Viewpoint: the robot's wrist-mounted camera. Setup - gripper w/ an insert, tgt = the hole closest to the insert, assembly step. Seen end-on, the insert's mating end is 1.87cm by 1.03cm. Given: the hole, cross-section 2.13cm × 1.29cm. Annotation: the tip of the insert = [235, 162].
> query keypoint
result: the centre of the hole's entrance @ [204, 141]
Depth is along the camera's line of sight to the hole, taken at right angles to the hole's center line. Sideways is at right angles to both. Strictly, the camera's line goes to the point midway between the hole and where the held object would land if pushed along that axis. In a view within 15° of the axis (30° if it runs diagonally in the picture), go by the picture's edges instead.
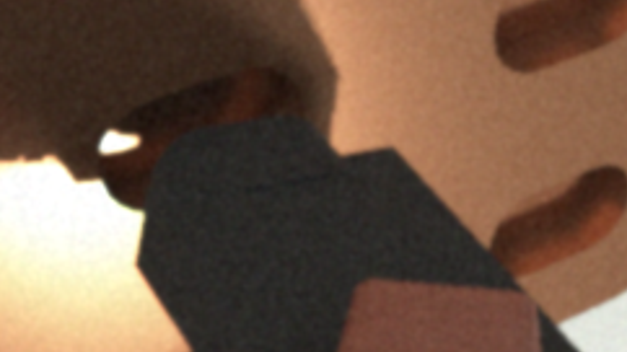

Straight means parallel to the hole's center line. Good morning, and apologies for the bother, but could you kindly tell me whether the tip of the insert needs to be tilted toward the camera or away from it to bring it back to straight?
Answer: Away
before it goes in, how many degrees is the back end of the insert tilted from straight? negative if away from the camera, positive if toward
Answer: -6°
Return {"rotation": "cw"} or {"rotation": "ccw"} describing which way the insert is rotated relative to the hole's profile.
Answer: {"rotation": "cw"}
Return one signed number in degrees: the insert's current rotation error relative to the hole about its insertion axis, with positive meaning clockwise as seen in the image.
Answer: 15
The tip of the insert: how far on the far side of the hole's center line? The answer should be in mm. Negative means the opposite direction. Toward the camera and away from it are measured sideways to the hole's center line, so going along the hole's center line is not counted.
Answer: 4
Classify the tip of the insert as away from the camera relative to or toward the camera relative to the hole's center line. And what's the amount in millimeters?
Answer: away, 4 mm
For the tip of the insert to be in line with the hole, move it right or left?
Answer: left
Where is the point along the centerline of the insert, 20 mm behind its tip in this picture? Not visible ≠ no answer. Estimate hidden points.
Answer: [341, 295]
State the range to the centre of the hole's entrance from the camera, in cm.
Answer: 13.3 cm
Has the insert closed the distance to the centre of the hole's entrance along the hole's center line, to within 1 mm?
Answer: yes
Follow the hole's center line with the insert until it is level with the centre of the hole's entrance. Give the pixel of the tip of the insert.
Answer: [231, 157]
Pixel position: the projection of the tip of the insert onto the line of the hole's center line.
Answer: [208, 145]
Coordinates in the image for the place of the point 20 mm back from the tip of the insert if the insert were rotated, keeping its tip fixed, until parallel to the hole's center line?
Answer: [336, 280]
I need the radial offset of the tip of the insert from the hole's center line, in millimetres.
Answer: 4 mm
